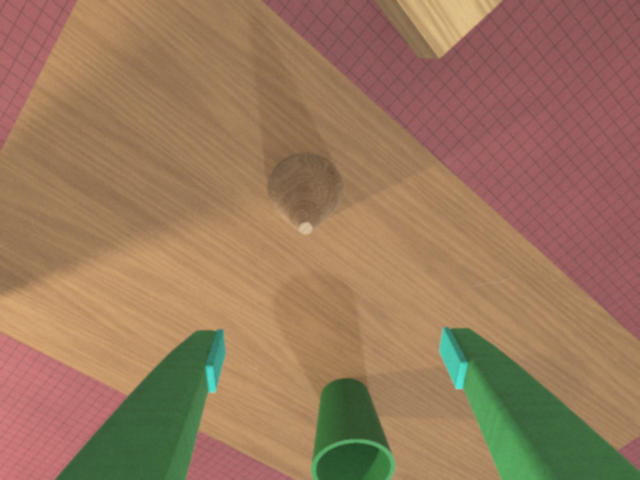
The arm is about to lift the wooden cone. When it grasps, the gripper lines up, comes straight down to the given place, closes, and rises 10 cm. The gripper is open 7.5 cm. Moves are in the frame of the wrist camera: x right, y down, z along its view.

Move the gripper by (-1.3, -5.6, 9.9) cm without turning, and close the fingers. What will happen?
It's held firmly, and lifts cleanly.

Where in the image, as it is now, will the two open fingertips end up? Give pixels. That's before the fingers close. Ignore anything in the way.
(242, 203) and (369, 204)
